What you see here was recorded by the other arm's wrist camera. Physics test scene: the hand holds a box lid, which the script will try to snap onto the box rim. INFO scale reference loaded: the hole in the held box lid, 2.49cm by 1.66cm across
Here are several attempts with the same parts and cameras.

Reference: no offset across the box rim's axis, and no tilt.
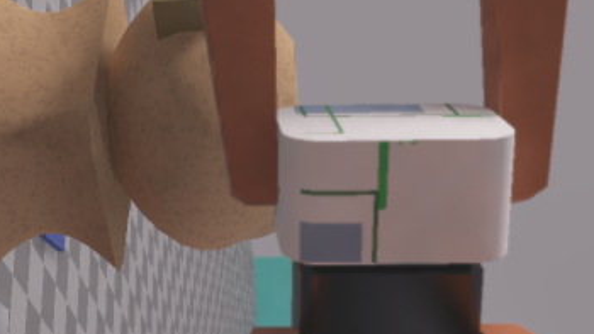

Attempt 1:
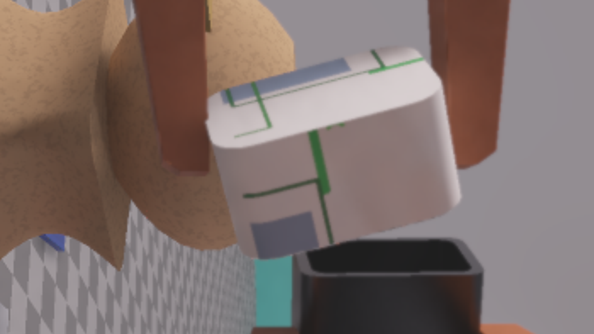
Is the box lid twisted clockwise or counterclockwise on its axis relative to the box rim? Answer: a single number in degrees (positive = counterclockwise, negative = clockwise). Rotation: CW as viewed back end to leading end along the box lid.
3

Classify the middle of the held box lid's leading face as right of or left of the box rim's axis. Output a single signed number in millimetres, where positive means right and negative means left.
-5.9

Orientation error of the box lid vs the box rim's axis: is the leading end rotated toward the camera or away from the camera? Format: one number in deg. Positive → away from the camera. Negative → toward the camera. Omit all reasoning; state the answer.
12

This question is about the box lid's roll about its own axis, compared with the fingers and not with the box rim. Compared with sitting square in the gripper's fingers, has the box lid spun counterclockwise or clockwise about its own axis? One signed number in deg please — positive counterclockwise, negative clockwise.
1

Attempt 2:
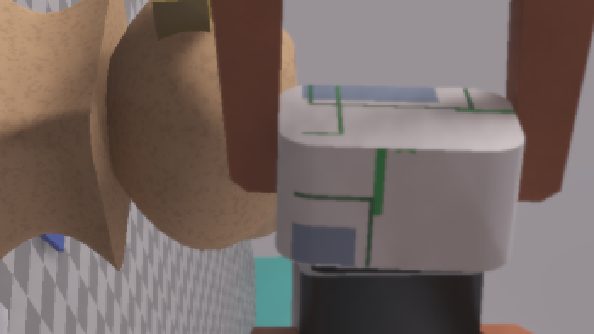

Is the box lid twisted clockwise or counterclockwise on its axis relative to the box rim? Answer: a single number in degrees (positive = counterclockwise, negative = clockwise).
-6

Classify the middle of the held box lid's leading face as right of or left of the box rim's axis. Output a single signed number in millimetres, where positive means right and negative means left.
0.3

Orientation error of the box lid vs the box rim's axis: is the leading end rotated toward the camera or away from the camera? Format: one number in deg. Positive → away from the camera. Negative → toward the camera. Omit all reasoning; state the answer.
9

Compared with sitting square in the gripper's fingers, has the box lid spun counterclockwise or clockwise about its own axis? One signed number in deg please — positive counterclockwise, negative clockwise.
0

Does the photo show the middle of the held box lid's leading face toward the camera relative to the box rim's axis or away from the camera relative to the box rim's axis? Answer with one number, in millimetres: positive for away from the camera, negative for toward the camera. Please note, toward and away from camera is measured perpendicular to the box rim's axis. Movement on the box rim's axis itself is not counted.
-4.6

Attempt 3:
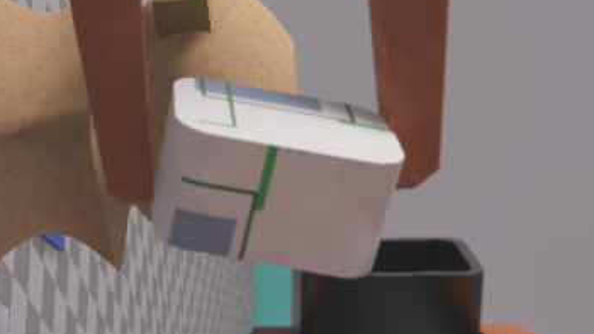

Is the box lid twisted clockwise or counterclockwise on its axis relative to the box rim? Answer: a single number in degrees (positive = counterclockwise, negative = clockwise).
1

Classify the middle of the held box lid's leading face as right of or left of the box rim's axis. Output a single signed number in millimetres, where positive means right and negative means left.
-16.5

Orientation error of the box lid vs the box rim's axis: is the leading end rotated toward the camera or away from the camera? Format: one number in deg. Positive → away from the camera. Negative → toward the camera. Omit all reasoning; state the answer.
6

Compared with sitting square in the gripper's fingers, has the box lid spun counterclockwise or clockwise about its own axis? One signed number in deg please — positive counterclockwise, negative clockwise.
-1

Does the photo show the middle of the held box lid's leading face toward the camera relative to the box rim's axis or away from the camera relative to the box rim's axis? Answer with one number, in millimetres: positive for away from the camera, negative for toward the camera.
-2.3

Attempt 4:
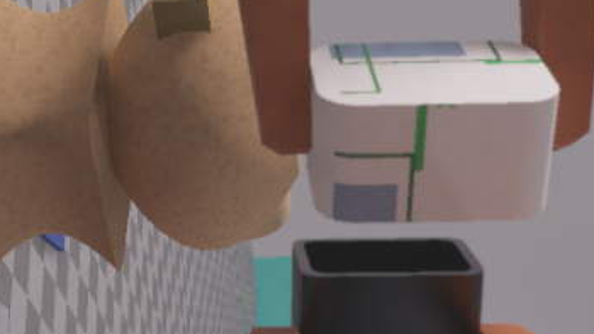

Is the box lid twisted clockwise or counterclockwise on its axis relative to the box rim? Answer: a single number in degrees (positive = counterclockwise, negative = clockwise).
-1

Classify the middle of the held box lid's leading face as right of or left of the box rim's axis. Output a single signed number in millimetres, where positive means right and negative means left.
4.2

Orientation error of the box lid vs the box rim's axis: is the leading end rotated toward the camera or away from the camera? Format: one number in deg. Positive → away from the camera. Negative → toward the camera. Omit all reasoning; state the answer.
11

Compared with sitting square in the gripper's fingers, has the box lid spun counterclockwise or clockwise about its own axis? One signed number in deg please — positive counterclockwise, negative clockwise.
-1

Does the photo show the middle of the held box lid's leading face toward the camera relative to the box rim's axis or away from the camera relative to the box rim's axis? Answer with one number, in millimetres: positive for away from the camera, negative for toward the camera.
-0.1

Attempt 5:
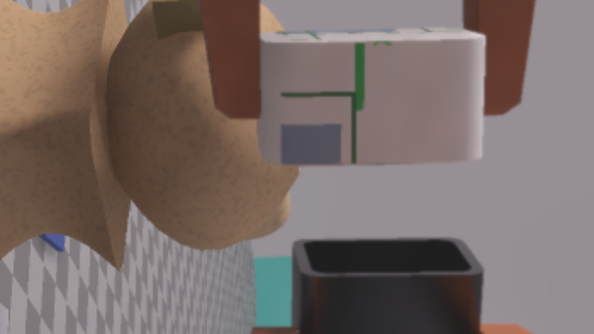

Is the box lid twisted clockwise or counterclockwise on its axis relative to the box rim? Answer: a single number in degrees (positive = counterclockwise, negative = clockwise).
0

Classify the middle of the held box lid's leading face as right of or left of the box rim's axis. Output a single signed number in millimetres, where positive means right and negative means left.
-3.0

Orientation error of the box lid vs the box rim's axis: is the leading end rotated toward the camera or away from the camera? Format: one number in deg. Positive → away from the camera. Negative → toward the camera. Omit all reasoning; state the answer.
-5

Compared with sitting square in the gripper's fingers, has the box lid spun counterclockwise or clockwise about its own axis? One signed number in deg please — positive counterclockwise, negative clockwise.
0

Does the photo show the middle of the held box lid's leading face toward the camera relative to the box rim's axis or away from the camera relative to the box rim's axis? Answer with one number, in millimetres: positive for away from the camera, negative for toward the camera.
8.2

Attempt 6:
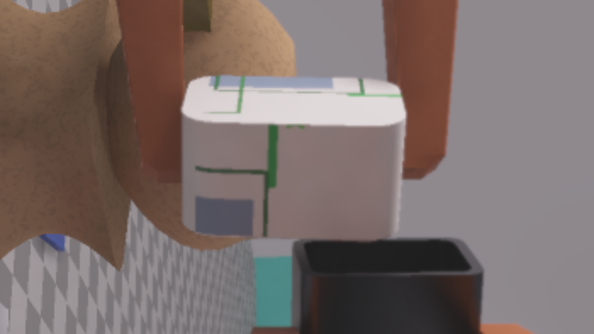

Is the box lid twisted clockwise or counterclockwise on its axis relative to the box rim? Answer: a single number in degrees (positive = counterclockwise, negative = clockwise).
-5

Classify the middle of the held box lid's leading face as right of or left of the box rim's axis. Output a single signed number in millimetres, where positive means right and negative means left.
-12.8

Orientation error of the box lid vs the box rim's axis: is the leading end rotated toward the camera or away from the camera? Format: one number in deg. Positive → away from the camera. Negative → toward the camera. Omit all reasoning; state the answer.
6

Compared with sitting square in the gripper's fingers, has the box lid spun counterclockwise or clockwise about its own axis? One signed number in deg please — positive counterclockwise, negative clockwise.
-5

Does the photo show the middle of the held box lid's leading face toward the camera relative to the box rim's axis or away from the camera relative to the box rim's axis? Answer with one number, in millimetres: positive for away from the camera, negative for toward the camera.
6.1

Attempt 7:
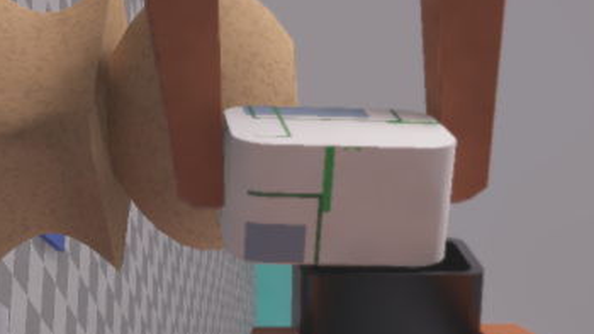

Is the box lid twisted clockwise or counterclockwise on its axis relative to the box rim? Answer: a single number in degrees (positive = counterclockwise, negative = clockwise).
2

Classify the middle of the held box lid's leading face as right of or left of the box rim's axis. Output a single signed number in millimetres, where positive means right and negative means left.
-7.6

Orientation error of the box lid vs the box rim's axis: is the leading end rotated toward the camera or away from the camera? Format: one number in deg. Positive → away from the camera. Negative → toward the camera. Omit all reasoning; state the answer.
1

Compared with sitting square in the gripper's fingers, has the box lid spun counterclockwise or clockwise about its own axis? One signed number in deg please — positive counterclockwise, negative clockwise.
0

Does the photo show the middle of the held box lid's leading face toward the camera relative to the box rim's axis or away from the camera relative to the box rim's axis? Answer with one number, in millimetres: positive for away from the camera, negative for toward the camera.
3.0
